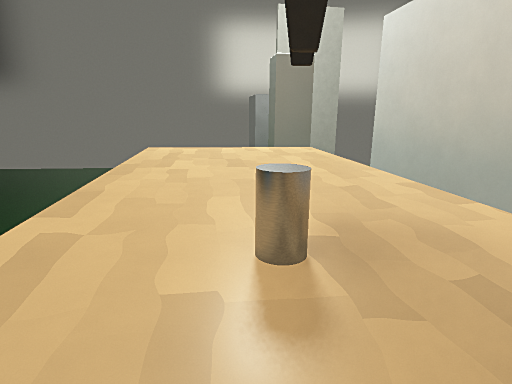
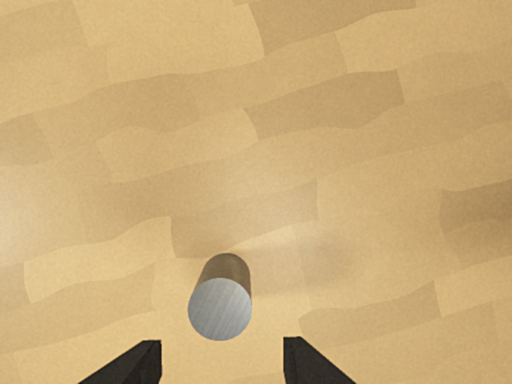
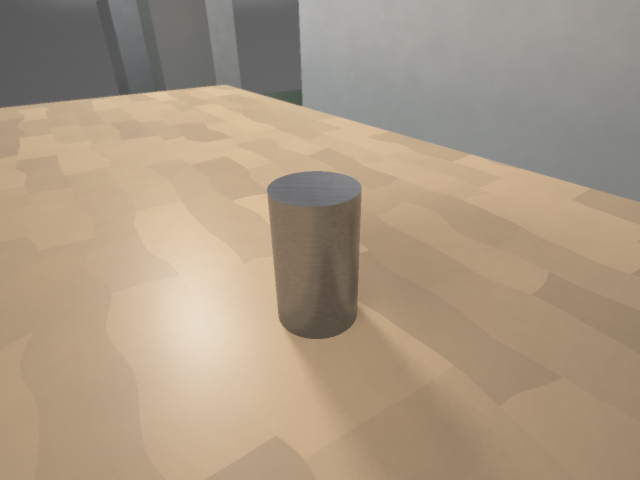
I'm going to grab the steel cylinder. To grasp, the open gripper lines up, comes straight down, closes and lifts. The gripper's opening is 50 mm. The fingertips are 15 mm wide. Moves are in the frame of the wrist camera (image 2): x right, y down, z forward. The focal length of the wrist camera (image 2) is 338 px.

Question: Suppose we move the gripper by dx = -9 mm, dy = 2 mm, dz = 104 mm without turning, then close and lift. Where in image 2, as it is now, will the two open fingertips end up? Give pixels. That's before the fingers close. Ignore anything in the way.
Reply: (190, 289) and (259, 288)

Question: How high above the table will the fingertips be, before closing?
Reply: 39 mm

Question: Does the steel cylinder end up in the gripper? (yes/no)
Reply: yes

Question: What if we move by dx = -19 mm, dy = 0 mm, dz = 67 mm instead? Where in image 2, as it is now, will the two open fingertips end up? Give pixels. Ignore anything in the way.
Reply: (161, 303) and (243, 301)

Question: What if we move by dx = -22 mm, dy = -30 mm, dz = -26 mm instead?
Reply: (76, 305) and (225, 302)
